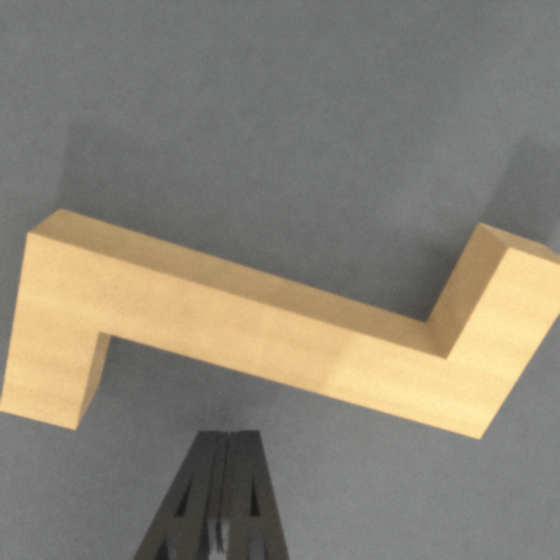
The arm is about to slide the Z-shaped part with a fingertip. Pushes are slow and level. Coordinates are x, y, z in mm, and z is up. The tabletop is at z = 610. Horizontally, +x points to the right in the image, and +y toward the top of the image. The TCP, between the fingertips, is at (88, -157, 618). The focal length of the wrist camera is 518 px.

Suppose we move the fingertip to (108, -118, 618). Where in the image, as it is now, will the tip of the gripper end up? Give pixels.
(324, 284)

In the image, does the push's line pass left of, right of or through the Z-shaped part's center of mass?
Right of it

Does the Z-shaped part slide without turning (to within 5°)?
No.

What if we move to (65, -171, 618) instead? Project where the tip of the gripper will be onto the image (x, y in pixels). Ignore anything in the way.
(128, 496)

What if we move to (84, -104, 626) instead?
(188, 225)
